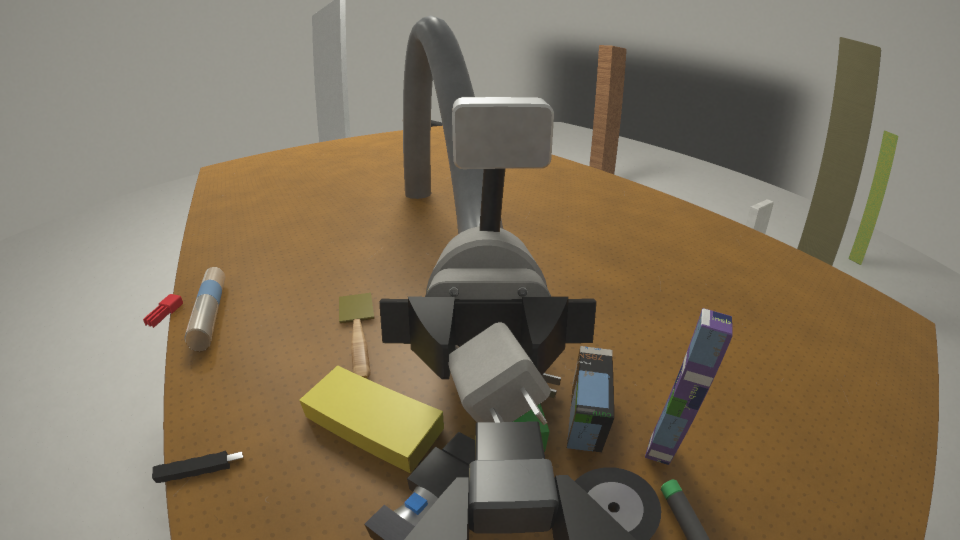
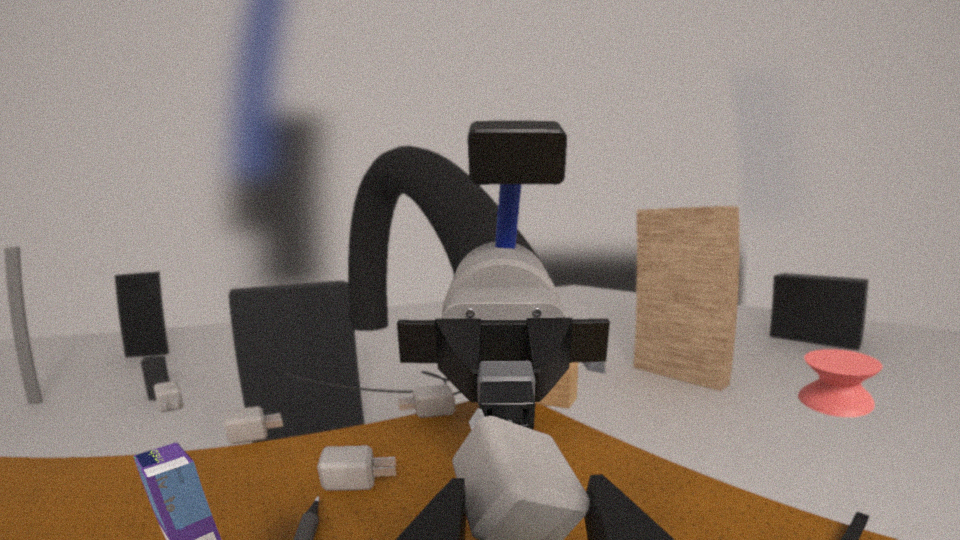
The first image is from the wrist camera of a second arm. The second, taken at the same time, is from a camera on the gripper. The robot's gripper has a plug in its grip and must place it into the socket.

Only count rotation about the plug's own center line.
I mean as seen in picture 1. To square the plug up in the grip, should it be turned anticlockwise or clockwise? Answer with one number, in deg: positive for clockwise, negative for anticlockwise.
32
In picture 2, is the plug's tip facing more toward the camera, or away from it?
away
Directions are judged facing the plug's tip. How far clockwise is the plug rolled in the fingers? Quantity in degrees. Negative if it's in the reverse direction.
-32
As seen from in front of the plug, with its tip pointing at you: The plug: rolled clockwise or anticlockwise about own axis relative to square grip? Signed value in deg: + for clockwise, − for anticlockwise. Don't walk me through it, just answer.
-32
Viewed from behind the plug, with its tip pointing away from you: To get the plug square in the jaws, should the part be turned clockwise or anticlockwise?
anticlockwise
